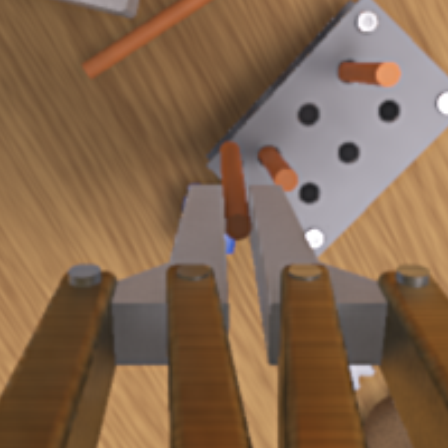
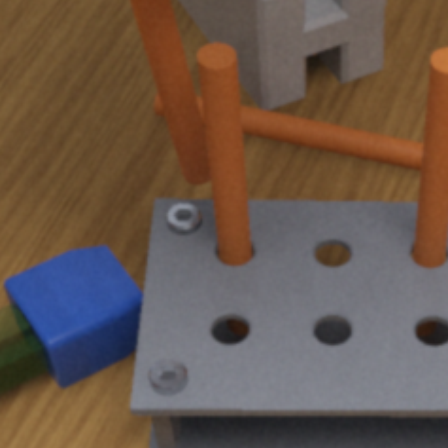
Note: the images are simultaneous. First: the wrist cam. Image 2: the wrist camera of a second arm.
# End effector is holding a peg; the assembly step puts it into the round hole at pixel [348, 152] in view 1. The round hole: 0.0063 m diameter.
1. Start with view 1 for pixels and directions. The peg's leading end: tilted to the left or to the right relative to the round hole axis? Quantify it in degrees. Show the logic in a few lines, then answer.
Leading end at (229, 150)
50 mm back along its center line: (235, 209)
If it were straight, that would be at (239, 181)
The difference has a component of 3.4 px to the left
At about 4.76 px/mm, that's 3.4 / 4.76 = 0.7 mm
Its back end leans asin(0.7 / 50) = 1° that way, so its leading end points to the right
Answer: Right, 1°
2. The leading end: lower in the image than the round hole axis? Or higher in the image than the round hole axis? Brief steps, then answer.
Leading end at (229, 150), round hole at (348, 152)
Gap along the axis ≈ 7.6 mm
Pushed straight in, it lands at (228, 147)
Its miss has a component of 5.9 px toward the top of the picture
Scale that way ≈ 3.37 px/mm
Offset = 5.9 / 3.37 = 1.8 mm
Answer: Higher
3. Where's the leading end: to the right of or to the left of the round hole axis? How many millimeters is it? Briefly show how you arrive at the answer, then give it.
Leading end at (229, 150), round hole at (348, 152)
Gap along the axis ≈ 7.6 mm
Pushed straight in, it lands at (228, 147)
Its miss has a component of 120.1 px to the left
Scale that way ≈ 3.39 px/mm
Offset = 120.1 / 3.39 = 35.4 mm
Answer: Left, 35.4 mm
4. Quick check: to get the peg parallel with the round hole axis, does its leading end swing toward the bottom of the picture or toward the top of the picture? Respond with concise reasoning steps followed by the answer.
Leading end at (229, 150)
50 mm back along its center line: (235, 209)
If it were straight, that would be at (239, 181)
The difference has a component of 28.0 px toward the bottom of the picture
At about 4.65 px/mm, that's 28.0 / 4.65 = 6.0 mm
Its back end leans asin(6.0 / 50) = 7° that way, so its leading end points toward the top of the picture
Answer: Down
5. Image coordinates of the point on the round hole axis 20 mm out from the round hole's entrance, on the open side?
(365, 162)
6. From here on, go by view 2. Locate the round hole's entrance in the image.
(332, 328)
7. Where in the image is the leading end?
(199, 172)
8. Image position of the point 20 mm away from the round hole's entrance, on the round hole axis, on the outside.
(333, 245)
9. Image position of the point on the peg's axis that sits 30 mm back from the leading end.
(160, 35)
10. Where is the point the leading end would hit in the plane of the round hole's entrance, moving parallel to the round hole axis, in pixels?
(203, 203)
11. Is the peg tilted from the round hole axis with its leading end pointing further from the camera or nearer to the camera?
Further
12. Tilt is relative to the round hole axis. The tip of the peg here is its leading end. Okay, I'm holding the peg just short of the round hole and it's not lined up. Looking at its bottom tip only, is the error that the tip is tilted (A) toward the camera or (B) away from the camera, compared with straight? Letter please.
B
